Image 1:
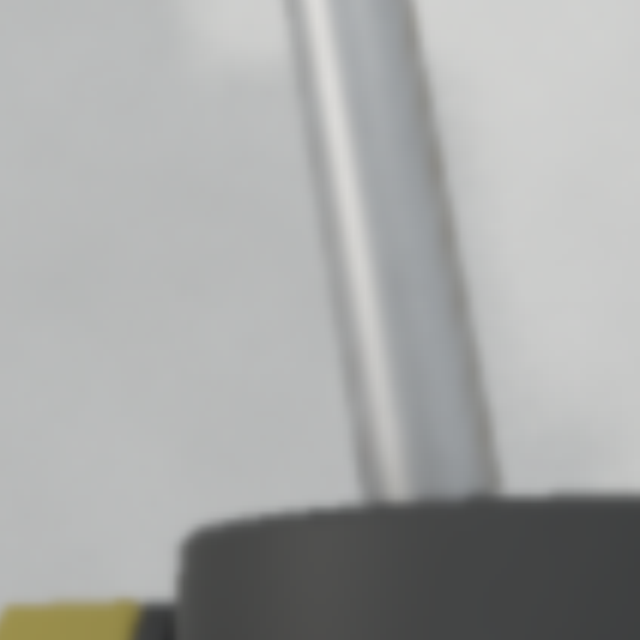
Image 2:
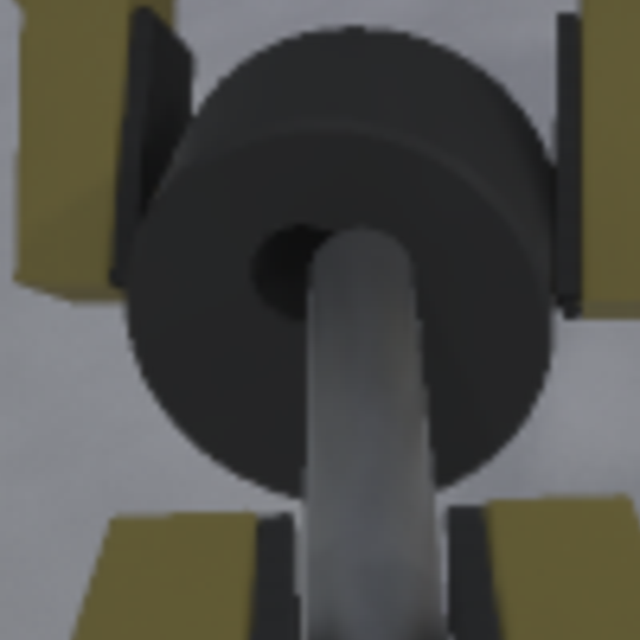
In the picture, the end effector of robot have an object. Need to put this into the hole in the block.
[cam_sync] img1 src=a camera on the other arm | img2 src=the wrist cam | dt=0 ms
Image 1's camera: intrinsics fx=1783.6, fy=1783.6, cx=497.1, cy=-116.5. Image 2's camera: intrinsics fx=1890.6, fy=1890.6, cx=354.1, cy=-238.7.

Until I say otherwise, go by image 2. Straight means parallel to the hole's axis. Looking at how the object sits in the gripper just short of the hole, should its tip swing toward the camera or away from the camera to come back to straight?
Its tip should swing 5° toward the camera.

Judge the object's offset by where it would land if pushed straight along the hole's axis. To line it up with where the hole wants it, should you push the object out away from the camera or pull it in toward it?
Push out

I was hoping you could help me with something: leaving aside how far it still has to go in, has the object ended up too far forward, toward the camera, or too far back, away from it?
forward

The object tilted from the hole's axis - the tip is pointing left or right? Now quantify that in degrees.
left, 7 degrees

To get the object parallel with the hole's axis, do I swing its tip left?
no
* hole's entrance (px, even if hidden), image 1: x=516, y=514
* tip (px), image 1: x=434, y=503
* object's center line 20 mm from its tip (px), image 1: x=378, y=174
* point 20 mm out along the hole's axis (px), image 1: x=500, y=183
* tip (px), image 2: x=361, y=276
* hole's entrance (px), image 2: x=304, y=275
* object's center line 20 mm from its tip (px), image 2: x=366, y=406
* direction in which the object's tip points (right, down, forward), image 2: [-0.02, -0.20, 0.98]
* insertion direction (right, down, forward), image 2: [0.13, -0.25, 0.96]
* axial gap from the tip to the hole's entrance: 0.8 mm
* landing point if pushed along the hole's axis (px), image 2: x=362, y=271
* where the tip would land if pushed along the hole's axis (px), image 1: x=435, y=518
